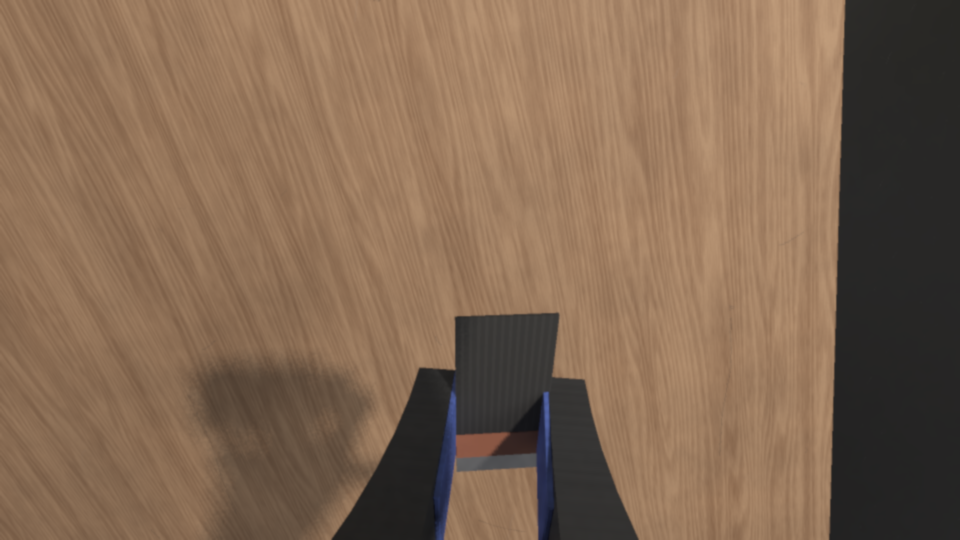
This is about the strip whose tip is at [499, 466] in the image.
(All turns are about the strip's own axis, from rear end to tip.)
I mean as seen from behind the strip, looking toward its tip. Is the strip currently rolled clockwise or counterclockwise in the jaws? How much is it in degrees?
counterclockwise, 9°
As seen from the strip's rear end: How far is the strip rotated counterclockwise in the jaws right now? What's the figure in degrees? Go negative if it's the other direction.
9
